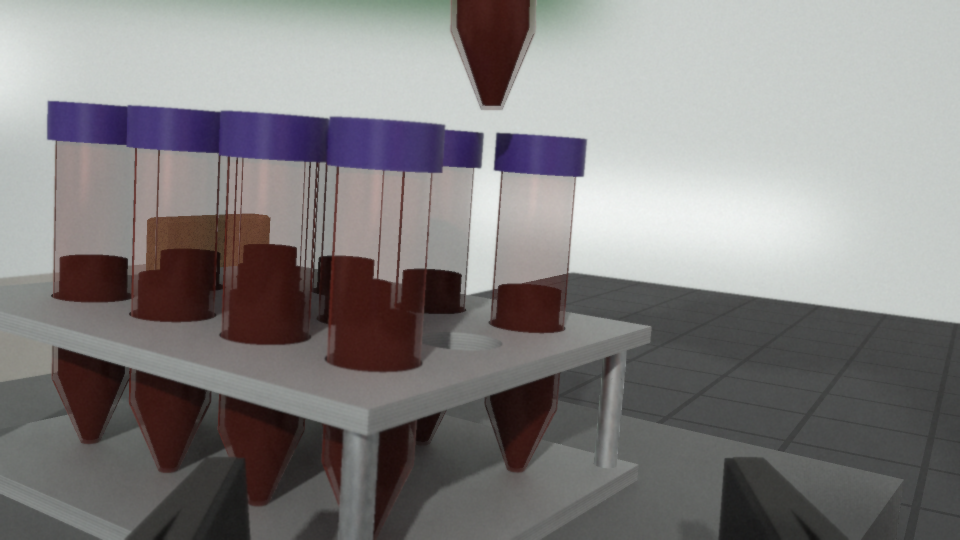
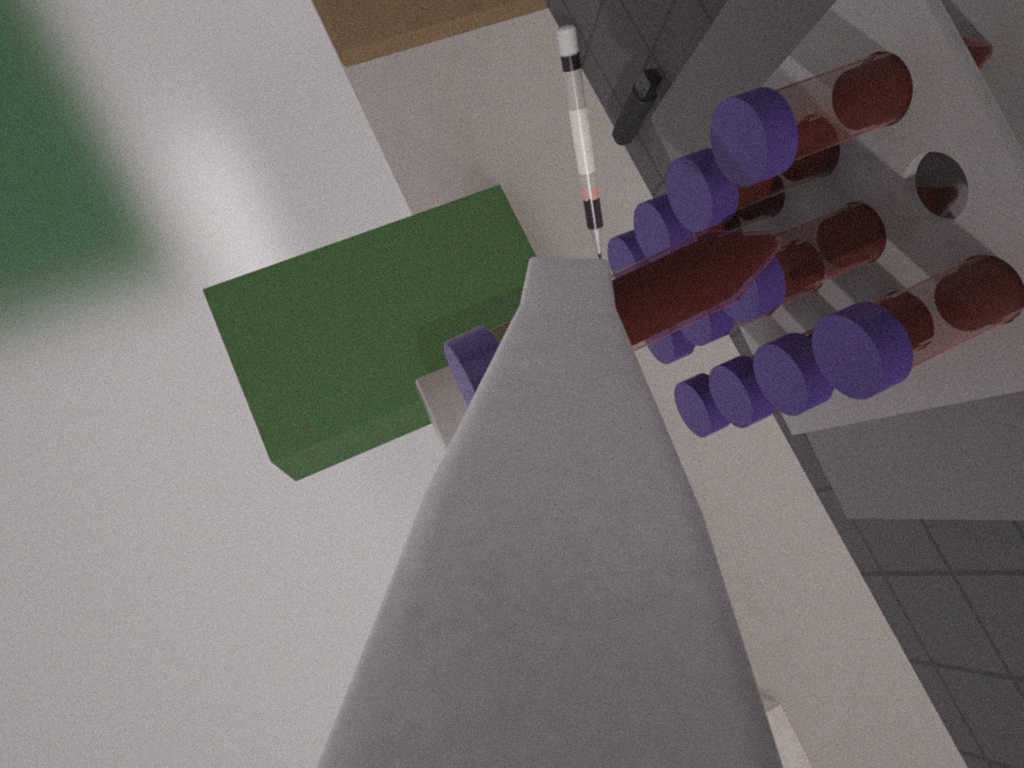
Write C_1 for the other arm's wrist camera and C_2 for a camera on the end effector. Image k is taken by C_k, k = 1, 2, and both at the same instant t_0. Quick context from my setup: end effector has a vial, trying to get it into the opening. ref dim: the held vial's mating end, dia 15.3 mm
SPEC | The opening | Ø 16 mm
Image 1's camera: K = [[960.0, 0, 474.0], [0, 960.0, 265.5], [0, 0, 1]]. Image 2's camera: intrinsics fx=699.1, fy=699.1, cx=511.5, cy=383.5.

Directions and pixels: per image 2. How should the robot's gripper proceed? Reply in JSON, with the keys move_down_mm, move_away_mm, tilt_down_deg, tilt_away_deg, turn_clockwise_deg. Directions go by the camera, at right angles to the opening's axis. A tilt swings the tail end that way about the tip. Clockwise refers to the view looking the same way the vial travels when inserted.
{"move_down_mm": 2.8, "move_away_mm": 1.5, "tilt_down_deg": -3, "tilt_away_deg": -2, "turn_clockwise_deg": 0}
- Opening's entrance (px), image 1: x=459, y=340
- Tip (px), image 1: x=491, y=110
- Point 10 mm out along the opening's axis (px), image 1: x=462, y=287
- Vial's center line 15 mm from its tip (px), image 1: x=492, y=25
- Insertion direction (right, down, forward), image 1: [-0.07, 0.99, 0.12]
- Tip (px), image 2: x=775, y=240
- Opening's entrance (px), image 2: x=934, y=188
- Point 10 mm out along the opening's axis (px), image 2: x=898, y=203
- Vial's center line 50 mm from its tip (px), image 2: x=559, y=343
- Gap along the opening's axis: 42.6 mm
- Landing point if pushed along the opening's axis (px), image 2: x=935, y=174
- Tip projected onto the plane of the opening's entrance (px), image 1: x=475, y=340
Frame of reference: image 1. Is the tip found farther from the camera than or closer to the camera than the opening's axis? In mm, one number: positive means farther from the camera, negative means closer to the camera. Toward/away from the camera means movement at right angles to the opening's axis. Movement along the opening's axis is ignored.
1.1
